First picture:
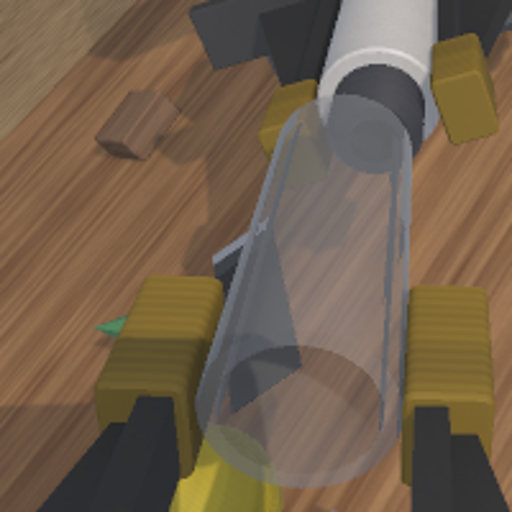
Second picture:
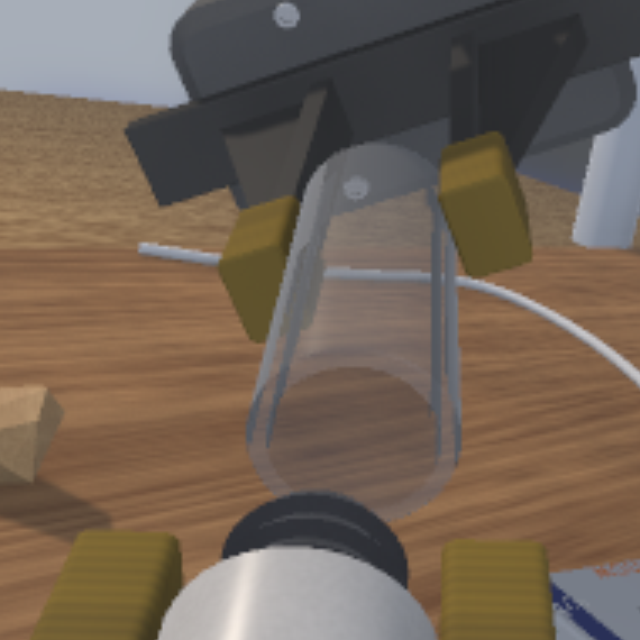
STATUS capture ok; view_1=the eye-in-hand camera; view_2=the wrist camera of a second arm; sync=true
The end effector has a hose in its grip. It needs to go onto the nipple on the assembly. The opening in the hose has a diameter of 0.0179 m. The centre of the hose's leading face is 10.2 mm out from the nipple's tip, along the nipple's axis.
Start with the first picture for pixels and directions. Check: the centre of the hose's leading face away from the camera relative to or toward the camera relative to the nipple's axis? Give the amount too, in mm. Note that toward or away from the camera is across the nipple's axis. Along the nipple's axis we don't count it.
toward, 3.2 mm
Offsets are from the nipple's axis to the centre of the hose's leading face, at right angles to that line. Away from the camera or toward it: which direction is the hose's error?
Toward the camera.
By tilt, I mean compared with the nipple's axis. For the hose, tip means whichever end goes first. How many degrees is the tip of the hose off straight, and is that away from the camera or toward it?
1.5°, away from the camera
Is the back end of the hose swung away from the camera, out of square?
No
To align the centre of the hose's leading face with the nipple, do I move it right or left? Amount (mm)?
right, 4.5 mm
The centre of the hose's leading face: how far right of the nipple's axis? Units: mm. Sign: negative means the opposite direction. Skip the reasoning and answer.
-4.5
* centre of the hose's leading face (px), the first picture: x=344, y=153
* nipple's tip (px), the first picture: x=373, y=141
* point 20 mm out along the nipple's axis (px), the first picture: x=364, y=209
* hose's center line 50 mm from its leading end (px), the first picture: x=303, y=391
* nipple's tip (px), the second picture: x=318, y=548
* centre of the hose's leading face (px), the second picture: x=353, y=441
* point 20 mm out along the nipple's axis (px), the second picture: x=339, y=424
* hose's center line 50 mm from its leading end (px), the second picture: x=377, y=222
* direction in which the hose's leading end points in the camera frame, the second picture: [0.00, 0.38, -0.93]
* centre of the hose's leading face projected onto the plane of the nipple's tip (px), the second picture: x=344, y=507
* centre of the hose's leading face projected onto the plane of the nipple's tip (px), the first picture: x=350, y=121
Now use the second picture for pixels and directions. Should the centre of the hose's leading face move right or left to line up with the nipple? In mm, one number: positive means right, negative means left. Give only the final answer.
-1.8
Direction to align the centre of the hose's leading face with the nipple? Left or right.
left
